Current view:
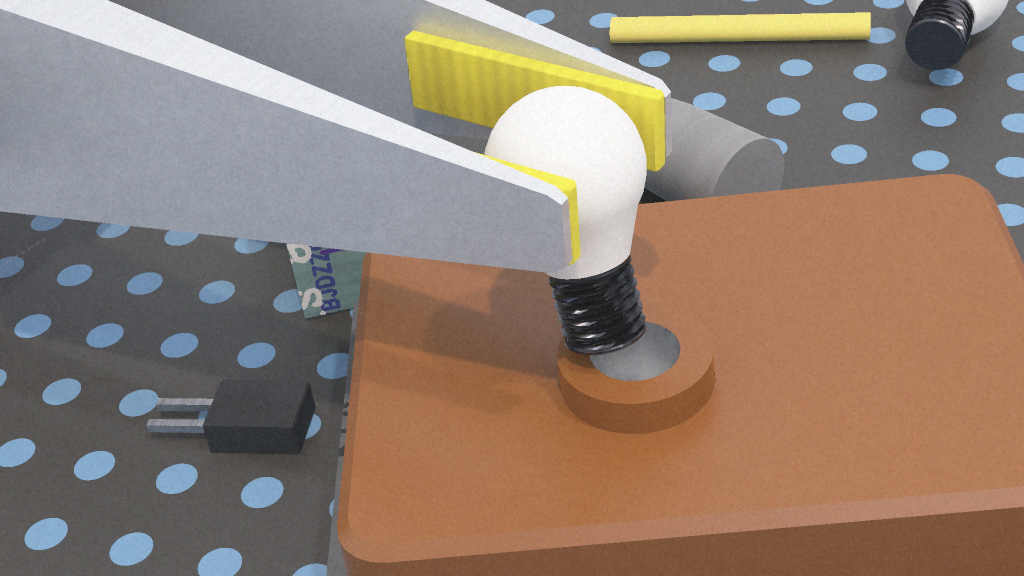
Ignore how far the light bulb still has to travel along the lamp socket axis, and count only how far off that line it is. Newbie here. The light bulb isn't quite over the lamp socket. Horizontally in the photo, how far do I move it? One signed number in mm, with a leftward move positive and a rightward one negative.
-3.8 mm
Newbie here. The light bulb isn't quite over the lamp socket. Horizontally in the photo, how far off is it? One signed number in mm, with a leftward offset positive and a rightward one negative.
+3.8 mm
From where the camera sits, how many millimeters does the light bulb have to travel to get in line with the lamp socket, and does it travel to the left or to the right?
3.8 mm, to the right
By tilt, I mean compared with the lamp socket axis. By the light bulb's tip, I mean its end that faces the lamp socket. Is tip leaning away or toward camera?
toward
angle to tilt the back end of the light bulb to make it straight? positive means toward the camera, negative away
+14°
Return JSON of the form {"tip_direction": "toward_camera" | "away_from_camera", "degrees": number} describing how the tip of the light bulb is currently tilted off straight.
{"tip_direction": "toward_camera", "degrees": 14}
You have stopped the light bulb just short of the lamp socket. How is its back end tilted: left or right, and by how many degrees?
Left, 8°
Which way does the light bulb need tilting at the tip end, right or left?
Left
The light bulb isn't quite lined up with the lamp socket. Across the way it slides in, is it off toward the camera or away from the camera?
away
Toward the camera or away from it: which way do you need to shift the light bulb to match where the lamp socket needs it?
Toward
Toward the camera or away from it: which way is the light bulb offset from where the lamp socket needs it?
Away
